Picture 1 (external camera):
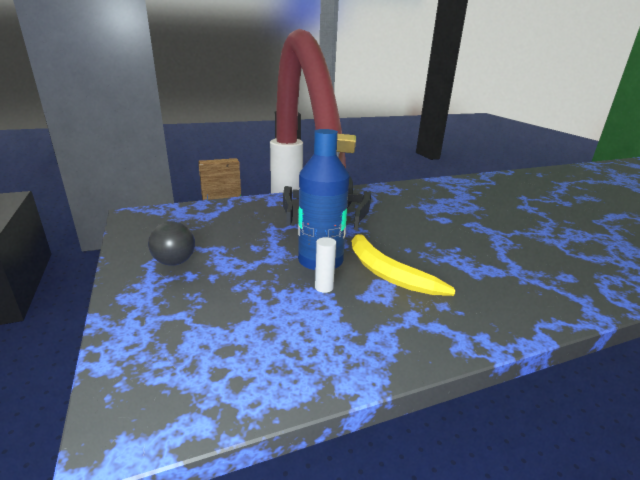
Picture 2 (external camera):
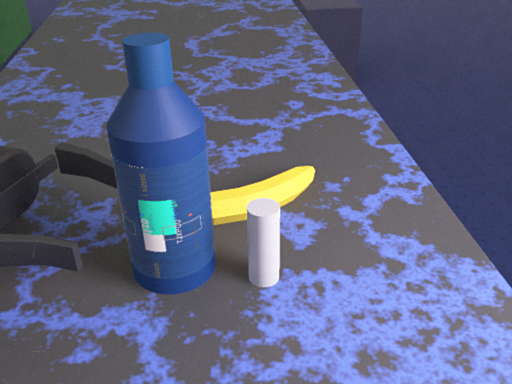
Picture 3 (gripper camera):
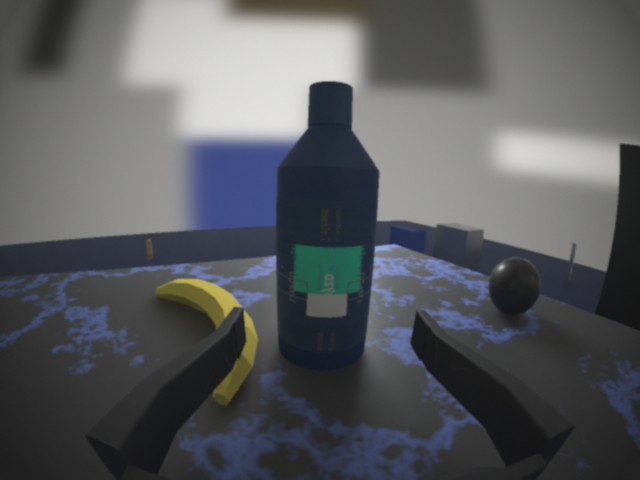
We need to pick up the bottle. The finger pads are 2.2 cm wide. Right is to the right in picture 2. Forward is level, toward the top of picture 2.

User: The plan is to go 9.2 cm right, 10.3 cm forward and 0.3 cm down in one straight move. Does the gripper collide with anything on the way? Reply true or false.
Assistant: true
